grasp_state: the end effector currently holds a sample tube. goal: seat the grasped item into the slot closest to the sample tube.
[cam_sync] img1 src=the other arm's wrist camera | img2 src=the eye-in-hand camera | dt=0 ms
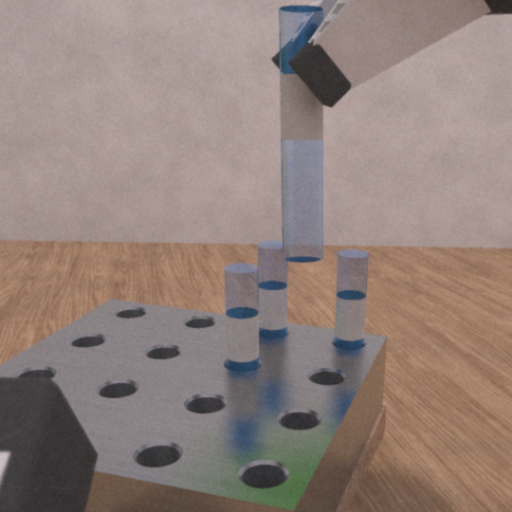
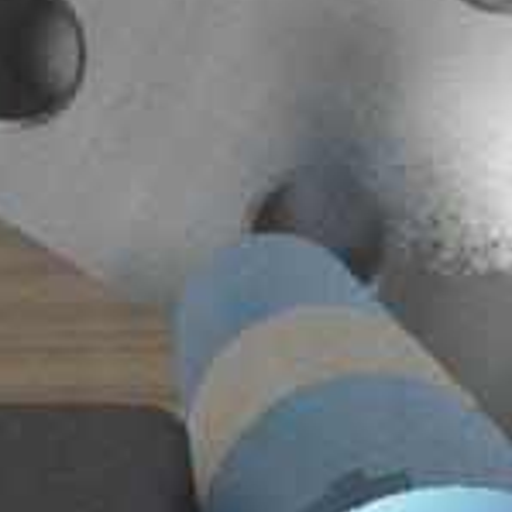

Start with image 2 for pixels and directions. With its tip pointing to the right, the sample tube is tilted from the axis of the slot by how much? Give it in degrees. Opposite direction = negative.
-7
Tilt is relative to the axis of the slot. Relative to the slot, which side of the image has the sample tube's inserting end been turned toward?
Left
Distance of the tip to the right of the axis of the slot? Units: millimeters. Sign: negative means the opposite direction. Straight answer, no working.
-1
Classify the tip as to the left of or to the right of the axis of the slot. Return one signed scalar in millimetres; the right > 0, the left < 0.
-1
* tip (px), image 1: (303, 259)
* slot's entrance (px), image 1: (299, 418)
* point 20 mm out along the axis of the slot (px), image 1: (300, 372)
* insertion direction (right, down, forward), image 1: [-0.03, 0.93, 0.38]
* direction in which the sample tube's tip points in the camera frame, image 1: [0.00, 0.97, 0.26]
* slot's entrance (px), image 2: (316, 243)
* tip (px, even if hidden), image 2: (270, 326)
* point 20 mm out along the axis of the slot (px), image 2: (309, 262)
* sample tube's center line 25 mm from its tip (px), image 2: (298, 386)
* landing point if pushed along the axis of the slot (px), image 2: (305, 243)
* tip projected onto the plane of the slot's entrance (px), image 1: (300, 420)
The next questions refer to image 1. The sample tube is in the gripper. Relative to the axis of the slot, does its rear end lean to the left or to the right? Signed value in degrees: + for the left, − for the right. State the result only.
1
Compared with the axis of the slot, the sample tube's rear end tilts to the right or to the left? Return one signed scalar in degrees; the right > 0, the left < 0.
-1
